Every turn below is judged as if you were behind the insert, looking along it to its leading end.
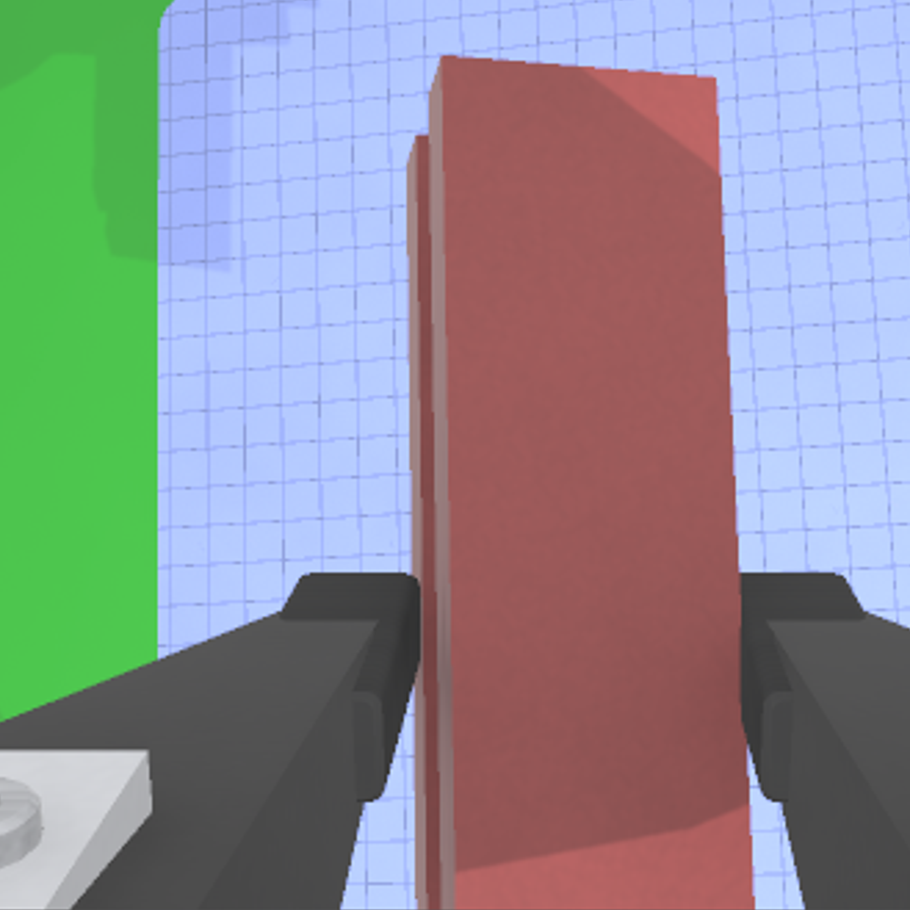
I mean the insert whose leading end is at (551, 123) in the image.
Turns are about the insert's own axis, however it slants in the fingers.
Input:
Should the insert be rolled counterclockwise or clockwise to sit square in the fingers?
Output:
counterclockwise
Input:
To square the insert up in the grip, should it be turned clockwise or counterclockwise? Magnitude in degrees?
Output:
counterclockwise, 13 deg
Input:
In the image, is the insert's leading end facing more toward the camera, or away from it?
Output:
away
